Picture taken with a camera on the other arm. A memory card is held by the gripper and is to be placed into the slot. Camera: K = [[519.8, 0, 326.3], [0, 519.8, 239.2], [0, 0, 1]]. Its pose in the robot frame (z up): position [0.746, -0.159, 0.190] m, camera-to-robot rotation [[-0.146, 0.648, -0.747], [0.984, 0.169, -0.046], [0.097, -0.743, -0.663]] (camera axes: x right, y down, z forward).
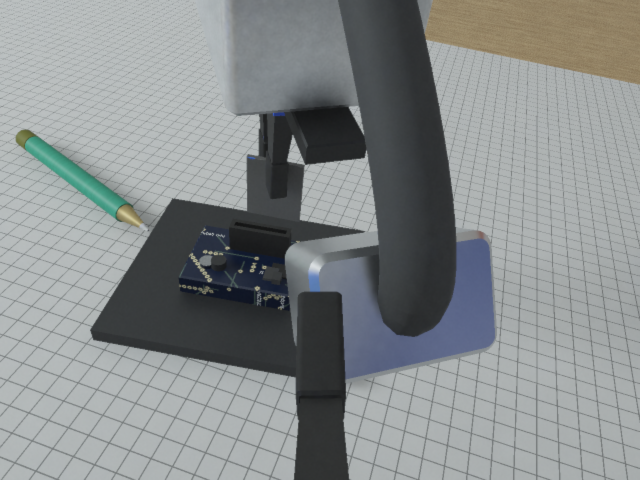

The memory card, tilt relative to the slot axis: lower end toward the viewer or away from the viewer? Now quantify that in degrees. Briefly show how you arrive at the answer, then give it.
If it were straight, the memory card would be seen about 51° from end-on
It's seen about 45° from end-on
Its rear end leans 51 - 45 = 6° toward the viewer, so its lower end points away from the viewer
Answer: Away, 6 deg
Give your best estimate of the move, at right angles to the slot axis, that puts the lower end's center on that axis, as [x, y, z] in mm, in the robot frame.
[0.5, -5.8, 0.0]
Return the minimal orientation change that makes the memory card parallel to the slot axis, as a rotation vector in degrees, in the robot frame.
[1, -6, 0]
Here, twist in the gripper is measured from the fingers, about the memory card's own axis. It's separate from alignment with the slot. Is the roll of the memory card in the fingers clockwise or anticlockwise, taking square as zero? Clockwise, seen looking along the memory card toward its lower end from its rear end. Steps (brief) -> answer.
Across its lower end, its midline runs from [247, 210] to [299, 220]
Square in the fingers, that would run from [247, 219] to [299, 212]
So it's rolled about 26° clockwise
Answer: Clockwise
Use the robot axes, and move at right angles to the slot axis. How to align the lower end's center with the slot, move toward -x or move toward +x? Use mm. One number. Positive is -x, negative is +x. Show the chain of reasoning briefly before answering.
Move to the right ≈ -5.8 mm, along [-0.21, 0.98, 0.00]
Move away from the viewer ≈ 0.8 mm, along [-0.98, -0.21, 0.00]
x: -5.8 × -0.21 + 0.8 × -0.98 = 0.4 mm
Answer: -0.4
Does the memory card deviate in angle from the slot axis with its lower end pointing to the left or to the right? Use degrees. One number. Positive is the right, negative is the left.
0
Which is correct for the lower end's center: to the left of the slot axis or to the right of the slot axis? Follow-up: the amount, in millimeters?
Right, 5.8 mm
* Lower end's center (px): [273, 215]
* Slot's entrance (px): [260, 227]
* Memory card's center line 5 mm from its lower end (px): [273, 207]
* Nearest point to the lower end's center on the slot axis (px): [260, 214]
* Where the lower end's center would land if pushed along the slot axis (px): [273, 229]
